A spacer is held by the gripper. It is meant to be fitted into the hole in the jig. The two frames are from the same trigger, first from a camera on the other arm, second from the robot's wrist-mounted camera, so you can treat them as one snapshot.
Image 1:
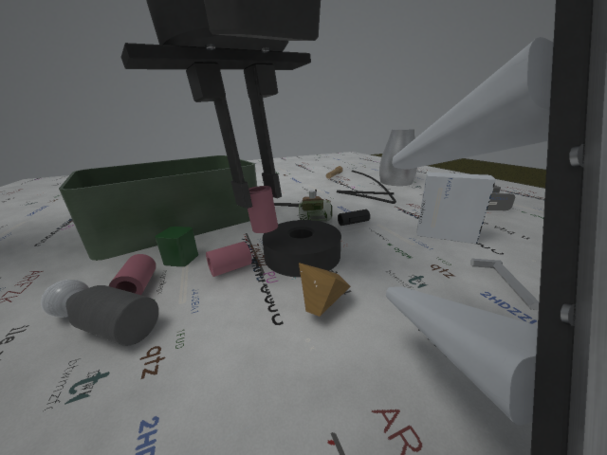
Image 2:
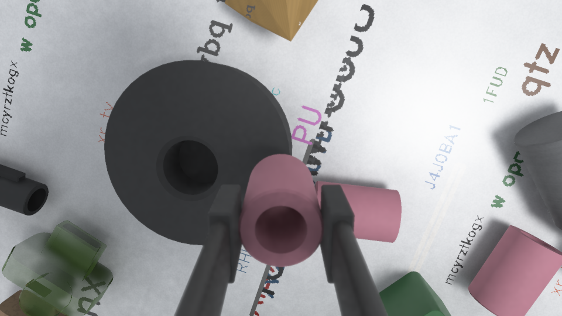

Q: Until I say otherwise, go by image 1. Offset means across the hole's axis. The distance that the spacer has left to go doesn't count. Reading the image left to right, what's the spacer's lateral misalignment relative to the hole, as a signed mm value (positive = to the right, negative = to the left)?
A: -29.7 mm

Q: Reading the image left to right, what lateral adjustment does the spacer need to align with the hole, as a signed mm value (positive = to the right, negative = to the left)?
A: +29.7 mm

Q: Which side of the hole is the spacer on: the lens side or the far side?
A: the lens side

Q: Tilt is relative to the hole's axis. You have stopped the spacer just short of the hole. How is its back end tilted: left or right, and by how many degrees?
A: Left, 6°

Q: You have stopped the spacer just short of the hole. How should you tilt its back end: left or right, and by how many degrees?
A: Right, 6°
